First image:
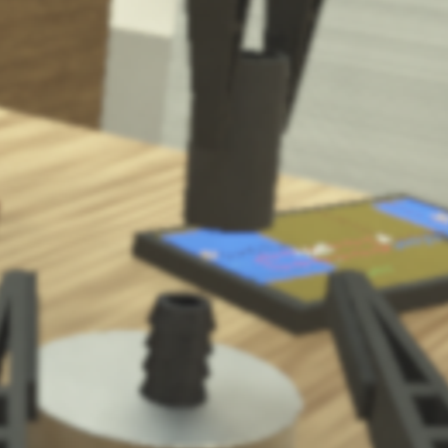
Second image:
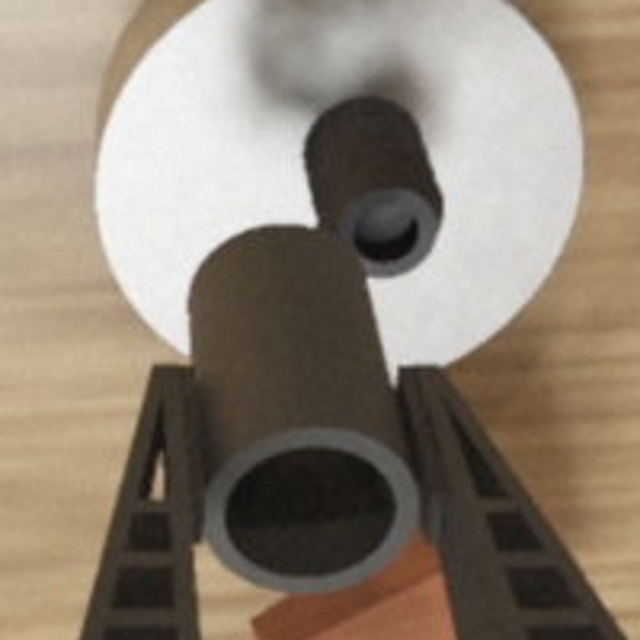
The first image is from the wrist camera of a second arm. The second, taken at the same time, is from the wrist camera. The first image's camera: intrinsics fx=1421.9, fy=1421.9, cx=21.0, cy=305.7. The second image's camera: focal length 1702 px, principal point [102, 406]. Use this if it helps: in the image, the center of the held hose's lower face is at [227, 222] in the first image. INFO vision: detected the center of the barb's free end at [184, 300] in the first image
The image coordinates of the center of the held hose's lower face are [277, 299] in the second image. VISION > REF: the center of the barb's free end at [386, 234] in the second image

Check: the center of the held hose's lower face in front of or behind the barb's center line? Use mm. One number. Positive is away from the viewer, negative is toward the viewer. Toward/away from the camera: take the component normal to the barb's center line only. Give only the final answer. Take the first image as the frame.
11

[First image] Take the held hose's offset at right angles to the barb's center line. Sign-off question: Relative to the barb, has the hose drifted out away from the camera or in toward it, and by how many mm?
Out away from the camera, 11 mm

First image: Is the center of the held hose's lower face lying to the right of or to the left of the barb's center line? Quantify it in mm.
7 mm right

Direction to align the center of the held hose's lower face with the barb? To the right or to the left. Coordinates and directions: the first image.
Left

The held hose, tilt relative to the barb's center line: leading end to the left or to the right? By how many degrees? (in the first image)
2.2° right

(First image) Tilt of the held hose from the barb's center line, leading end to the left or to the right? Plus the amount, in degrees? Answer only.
2.2° right
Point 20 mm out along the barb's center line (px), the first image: [195, 205]
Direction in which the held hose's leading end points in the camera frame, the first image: [-0.04, 0.95, 0.32]
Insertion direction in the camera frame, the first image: [-0.07, 0.93, 0.35]
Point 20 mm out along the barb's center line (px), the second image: [413, 329]
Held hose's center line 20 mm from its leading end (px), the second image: [295, 415]
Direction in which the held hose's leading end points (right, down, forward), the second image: [0.00, -0.60, 0.80]
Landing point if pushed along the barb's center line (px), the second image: [266, 235]
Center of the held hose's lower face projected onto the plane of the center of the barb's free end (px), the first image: [219, 286]

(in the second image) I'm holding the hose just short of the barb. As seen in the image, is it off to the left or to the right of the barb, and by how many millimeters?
To the left, 13 mm

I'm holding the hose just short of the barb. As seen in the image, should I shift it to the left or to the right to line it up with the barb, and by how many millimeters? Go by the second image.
To the right, 13 mm
